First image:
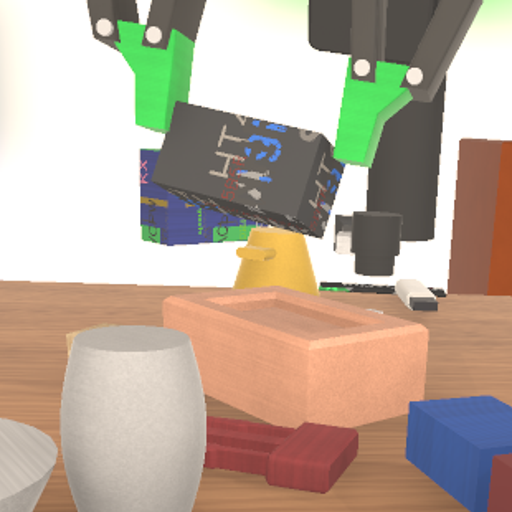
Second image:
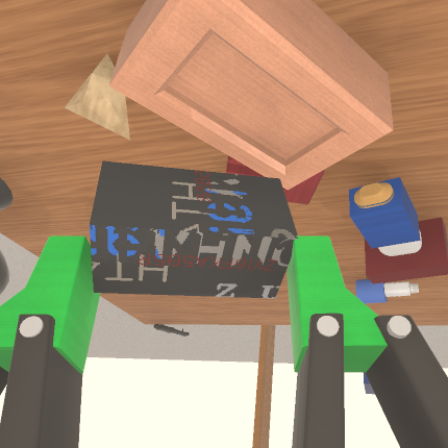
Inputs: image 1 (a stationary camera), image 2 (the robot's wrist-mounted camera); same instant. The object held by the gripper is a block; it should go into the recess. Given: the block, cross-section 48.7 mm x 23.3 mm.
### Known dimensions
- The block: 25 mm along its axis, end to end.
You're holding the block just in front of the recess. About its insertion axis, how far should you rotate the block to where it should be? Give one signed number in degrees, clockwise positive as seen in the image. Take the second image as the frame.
+27°

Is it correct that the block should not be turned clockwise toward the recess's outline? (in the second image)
No

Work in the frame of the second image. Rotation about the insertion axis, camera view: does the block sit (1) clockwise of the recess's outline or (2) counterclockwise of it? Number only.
2

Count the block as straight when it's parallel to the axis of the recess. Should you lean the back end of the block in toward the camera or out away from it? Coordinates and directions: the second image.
away

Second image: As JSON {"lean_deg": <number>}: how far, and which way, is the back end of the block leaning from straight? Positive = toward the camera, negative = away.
{"lean_deg": 20}

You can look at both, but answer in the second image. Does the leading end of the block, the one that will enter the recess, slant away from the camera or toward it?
away

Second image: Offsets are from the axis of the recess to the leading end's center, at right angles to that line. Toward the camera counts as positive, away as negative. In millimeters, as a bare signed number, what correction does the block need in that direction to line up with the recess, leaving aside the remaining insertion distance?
7.4

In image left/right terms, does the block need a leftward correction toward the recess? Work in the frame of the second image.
No

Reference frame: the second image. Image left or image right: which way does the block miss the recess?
Image left

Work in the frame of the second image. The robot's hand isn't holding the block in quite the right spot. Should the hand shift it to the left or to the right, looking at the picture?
It should shift it to the right.

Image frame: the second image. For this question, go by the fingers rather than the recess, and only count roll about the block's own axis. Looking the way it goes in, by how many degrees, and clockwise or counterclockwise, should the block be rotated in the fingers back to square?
It should be rotated 11° counterclockwise back to square.

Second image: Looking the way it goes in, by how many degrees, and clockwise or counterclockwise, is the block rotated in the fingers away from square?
It's rotated 11° clockwise away from square.

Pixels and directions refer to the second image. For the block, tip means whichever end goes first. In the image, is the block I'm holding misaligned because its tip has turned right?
No

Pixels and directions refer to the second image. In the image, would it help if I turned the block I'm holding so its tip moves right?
Yes
